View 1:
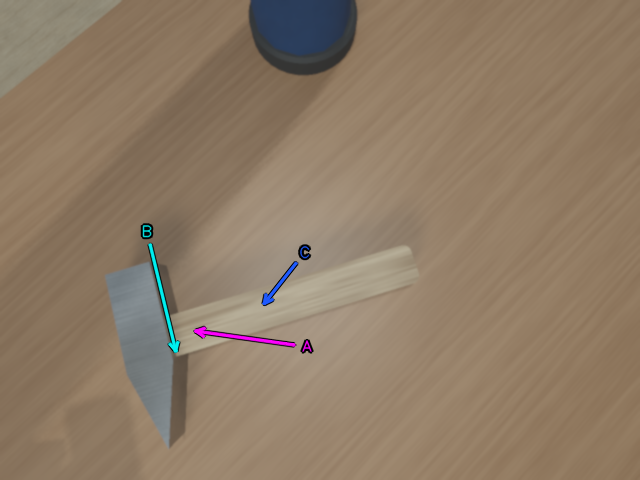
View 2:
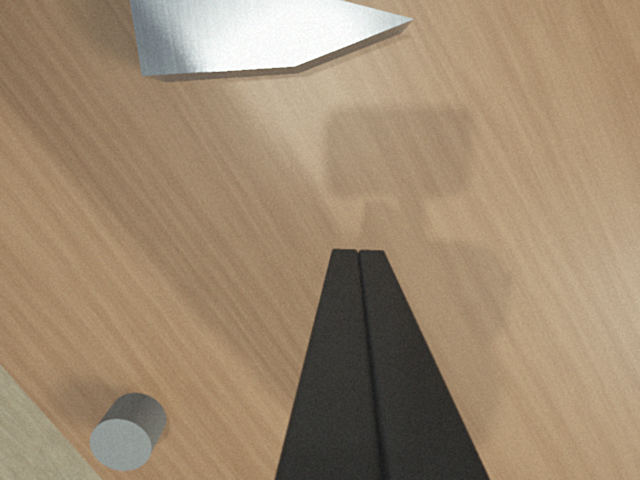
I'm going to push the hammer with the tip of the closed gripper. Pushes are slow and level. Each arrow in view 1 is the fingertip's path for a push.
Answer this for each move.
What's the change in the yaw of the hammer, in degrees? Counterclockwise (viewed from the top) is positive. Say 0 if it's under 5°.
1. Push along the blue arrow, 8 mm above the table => -14
